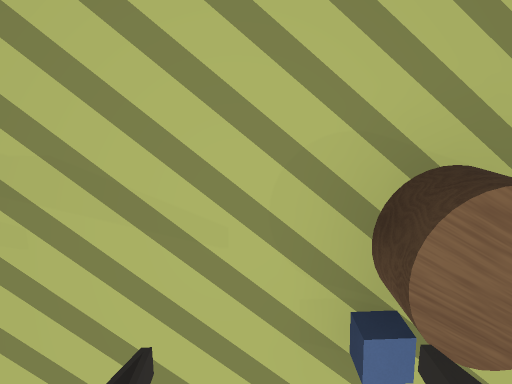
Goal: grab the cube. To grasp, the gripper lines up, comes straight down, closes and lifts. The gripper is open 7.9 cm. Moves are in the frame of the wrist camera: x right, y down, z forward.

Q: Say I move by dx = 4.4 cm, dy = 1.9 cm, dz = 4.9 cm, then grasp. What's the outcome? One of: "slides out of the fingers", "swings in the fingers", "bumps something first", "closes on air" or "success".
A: success

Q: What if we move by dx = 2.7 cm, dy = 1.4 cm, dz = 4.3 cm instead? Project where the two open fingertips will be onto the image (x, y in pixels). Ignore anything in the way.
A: (248, 347) and (440, 345)

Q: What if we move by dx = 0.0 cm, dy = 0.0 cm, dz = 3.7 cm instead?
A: (178, 319) and (379, 317)
